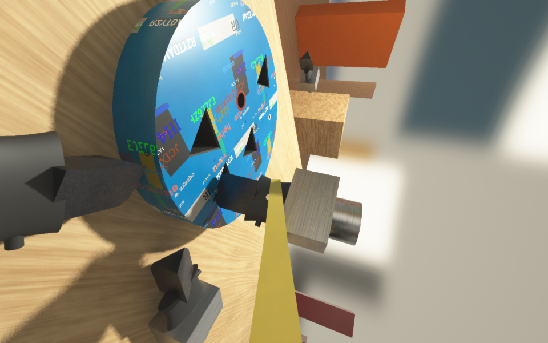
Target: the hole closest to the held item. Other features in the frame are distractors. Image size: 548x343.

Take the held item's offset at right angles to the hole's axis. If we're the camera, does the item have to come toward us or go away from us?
away from us

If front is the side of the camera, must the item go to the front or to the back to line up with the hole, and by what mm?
To the back, 6.3 mm.

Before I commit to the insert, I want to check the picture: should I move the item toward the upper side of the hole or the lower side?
Move it toward the upper side in the picture.

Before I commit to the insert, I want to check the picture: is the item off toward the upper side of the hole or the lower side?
It's off toward the lower side in the picture.

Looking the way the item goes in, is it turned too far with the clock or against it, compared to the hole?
Against it
